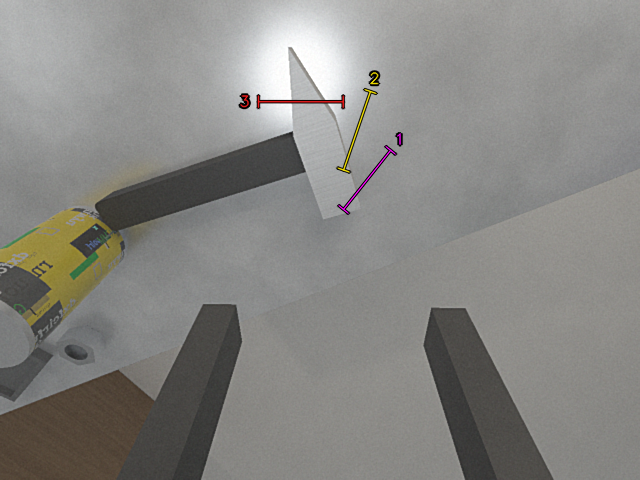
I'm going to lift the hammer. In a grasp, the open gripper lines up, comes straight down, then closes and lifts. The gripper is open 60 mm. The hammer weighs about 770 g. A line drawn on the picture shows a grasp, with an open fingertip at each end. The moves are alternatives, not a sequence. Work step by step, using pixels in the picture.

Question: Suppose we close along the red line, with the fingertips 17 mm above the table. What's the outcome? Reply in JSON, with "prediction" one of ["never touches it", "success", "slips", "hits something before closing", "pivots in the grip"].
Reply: Open fingertips: (258, 101) and (343, 101)
Way in: clear.
The fingers overlap it by 14 mm from their tips.
Width at the pads: 27 mm
Once gripped, the pads press on it about 15° from head-on.
Weight: about 770 g
Center of mass: (311, 153), 37 mm horizontally from the middle of where it's gripped
That's more twist than the pads can resist.
Answer: {"prediction": "pivots in the grip"}

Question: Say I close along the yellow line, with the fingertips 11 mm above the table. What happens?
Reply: Open fingertips: (343, 170) and (370, 91)
Way in: a finger hits the hammer at (330, 187).
Answer: A finger hits the hammer on the way in.
